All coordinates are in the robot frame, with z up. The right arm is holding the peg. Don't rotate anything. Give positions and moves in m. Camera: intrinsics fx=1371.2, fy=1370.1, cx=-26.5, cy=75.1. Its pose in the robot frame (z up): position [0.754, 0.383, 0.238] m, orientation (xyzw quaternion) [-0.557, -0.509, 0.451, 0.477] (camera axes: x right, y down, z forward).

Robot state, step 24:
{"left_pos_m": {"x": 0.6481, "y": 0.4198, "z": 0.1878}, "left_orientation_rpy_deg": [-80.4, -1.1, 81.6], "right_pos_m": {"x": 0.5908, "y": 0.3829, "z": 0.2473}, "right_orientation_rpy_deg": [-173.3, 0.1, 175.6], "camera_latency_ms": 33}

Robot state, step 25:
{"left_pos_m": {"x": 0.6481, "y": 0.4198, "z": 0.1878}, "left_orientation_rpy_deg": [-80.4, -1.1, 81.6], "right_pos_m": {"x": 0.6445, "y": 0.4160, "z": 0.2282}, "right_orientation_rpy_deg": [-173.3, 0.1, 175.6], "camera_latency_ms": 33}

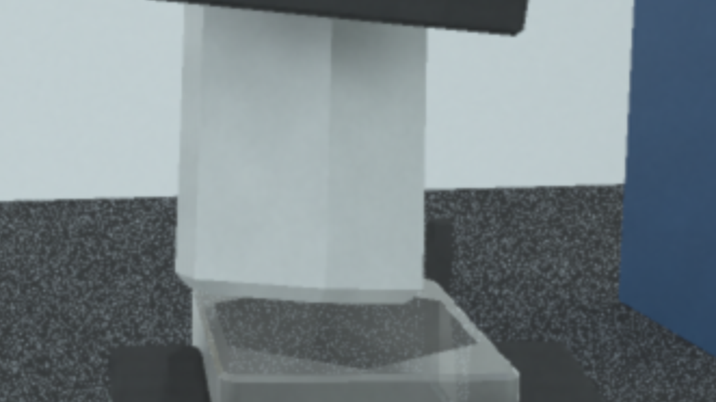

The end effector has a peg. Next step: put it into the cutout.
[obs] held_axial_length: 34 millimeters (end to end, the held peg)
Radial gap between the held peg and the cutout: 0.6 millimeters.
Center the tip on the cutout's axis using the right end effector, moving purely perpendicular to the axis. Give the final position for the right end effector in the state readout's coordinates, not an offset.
{"x": 0.6454, "y": 0.4194, "z": 0.2283}
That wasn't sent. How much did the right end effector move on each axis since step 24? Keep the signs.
{"x": 0.0537, "y": 0.0331, "z": -0.0191}
